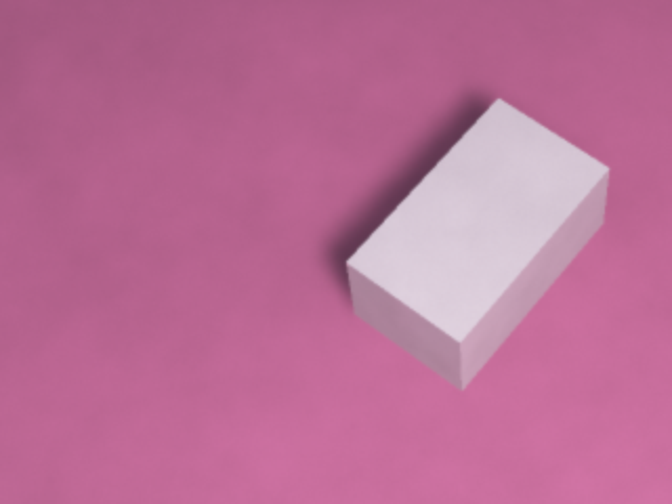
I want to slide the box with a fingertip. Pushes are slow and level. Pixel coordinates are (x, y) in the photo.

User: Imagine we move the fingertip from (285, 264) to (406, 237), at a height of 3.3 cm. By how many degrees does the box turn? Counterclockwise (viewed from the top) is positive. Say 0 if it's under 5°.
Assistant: 17
